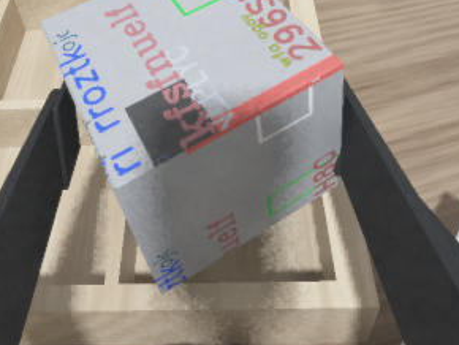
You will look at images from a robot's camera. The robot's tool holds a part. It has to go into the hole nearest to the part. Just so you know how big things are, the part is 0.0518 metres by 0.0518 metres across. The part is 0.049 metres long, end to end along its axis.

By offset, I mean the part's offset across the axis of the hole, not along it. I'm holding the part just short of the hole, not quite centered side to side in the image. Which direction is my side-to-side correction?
Rightward.

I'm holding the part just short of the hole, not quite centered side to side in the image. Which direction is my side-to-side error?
Leftward.

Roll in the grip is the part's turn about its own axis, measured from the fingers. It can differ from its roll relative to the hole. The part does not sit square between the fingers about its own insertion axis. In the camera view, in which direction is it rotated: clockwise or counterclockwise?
Counterclockwise

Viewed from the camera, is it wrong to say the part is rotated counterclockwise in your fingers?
No

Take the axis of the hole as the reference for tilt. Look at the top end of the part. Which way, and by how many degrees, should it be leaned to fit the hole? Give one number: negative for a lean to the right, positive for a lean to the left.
-4°

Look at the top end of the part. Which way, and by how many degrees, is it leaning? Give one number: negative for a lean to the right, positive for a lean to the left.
+4°

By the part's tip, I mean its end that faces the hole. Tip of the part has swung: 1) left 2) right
2

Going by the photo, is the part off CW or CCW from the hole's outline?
It's off 28° CCW.

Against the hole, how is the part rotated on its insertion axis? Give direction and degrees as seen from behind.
Anticlockwise 28°

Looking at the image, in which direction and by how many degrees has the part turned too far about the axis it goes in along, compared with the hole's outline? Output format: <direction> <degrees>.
counterclockwise 28
